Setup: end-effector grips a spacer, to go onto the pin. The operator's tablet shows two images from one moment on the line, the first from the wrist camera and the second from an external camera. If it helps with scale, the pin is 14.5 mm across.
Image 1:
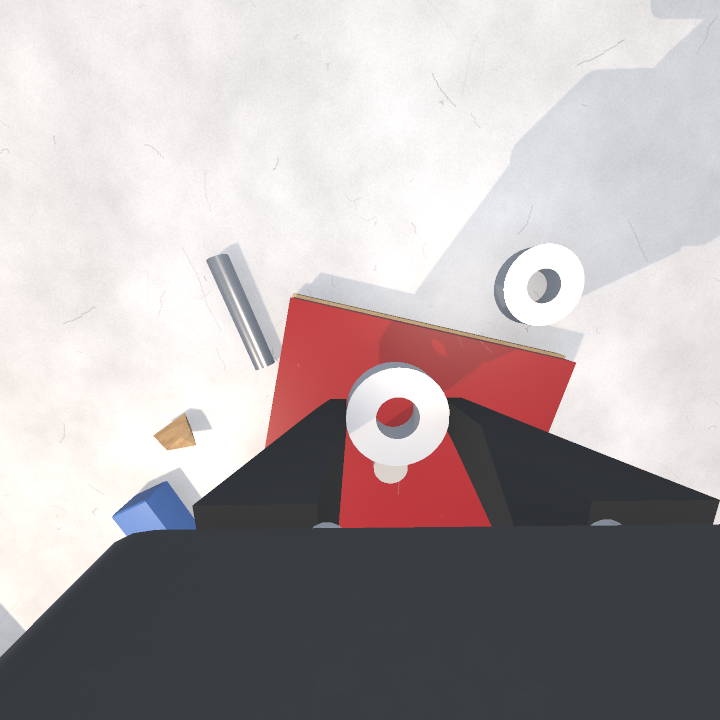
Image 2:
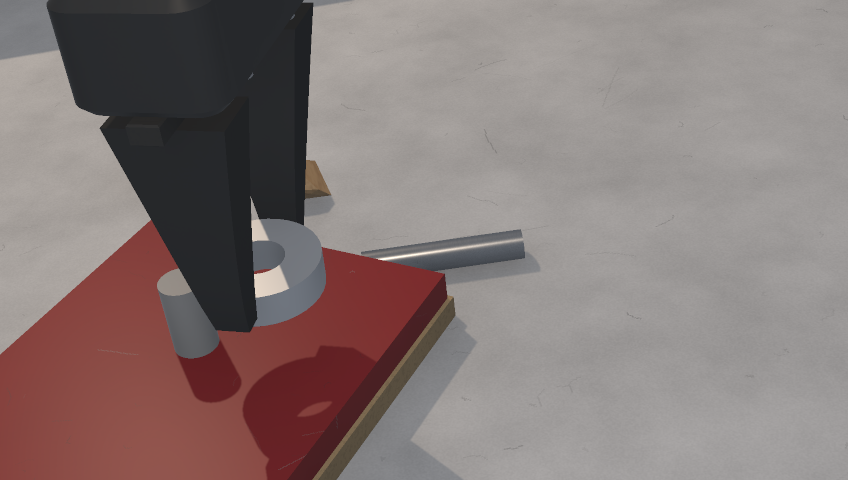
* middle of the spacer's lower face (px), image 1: [393, 408]
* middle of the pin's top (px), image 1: [390, 468]
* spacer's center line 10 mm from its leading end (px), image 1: [397, 417]
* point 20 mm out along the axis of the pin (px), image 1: [396, 500]
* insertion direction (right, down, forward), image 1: [0.01, -0.22, 0.98]
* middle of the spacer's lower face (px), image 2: [263, 285]
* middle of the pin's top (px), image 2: [180, 281]
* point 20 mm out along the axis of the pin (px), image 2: [166, 228]
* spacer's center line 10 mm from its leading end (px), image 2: [258, 259]
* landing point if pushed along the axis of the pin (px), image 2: [264, 288]
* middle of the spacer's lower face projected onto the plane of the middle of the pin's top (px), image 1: [393, 407]

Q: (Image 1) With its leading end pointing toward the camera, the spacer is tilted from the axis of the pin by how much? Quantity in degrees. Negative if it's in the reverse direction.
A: -2

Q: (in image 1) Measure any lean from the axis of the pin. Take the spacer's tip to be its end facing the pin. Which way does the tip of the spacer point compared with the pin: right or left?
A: Left

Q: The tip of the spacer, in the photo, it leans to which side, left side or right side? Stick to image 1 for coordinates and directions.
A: left

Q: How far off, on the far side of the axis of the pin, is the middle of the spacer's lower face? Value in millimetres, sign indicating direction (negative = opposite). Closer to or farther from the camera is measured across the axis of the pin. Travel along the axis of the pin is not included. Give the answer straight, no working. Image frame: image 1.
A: -27.2

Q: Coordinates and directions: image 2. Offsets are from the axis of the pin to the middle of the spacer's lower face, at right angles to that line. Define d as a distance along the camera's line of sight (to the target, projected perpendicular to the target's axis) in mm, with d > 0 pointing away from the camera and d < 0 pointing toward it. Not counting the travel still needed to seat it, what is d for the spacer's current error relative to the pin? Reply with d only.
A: -14.2
